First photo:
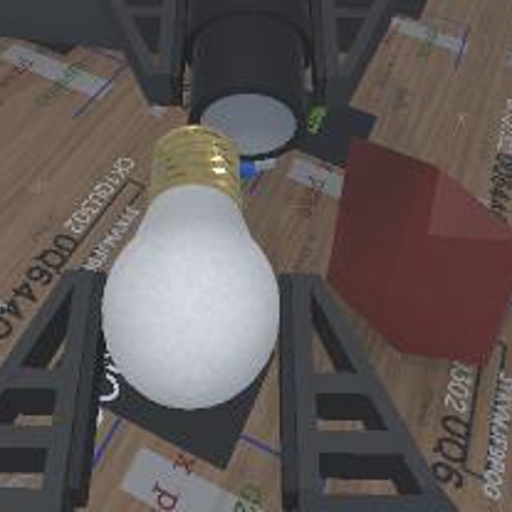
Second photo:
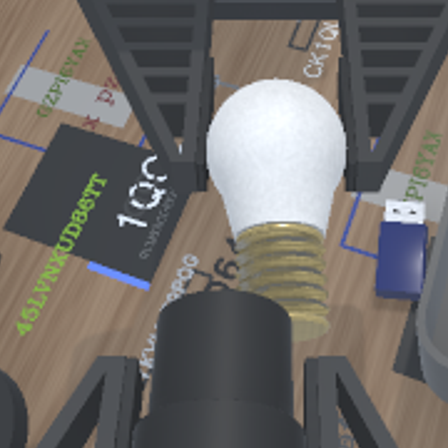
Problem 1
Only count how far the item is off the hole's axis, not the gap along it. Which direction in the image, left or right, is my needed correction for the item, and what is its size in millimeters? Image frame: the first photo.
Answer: Right, 8.0 mm
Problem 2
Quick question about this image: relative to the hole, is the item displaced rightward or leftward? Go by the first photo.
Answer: It's displaced leftward.
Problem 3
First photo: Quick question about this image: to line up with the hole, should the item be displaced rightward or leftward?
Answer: It should be displaced rightward.
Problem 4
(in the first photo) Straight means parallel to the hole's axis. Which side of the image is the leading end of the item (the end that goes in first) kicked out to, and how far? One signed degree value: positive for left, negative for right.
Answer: 1.5°
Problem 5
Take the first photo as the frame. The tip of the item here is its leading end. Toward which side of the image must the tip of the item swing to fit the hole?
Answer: Right
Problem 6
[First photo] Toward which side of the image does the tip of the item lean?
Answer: Left
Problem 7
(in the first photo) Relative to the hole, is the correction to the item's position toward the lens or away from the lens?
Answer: Toward the lens
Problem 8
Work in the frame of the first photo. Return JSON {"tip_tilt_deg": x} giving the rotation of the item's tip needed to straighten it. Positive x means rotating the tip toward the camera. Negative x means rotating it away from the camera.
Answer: {"tip_tilt_deg": 13.0}
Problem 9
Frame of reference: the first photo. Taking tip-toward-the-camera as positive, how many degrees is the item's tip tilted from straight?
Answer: -13.0 degrees
